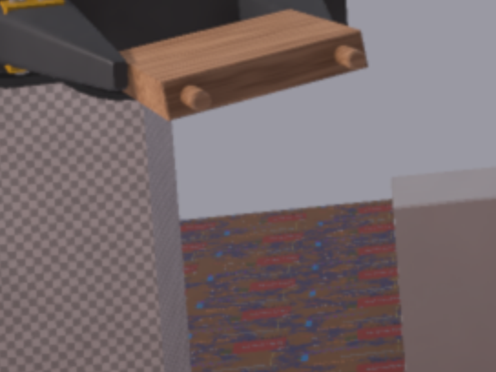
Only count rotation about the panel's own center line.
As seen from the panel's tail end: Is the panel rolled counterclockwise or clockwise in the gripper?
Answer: Clockwise
